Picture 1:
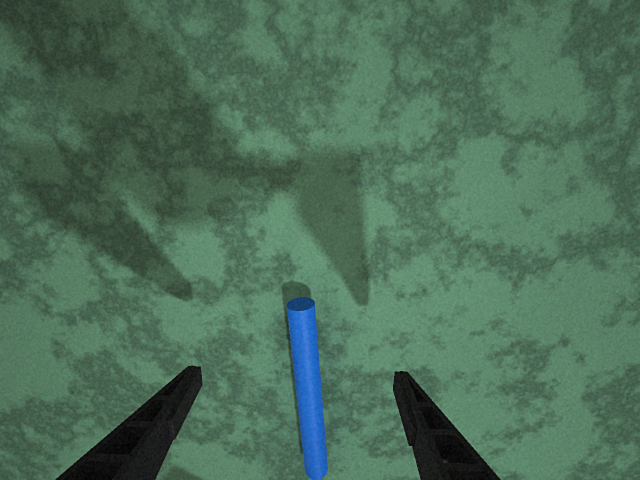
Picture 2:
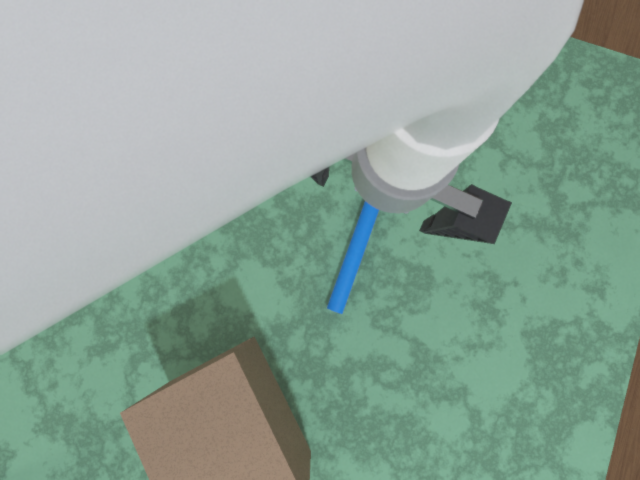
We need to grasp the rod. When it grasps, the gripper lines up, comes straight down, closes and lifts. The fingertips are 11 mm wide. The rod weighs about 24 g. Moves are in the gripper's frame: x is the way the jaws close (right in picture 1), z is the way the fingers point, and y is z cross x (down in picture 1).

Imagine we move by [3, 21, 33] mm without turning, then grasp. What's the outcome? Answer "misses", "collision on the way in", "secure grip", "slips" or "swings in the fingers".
secure grip

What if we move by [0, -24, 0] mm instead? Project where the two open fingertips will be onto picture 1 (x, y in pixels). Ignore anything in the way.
[197, 334] and [398, 339]

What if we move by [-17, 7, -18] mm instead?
[151, 415] and [363, 420]

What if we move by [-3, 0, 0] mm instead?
[196, 374] and [387, 380]

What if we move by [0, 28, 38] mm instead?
[227, 368] and [375, 371]
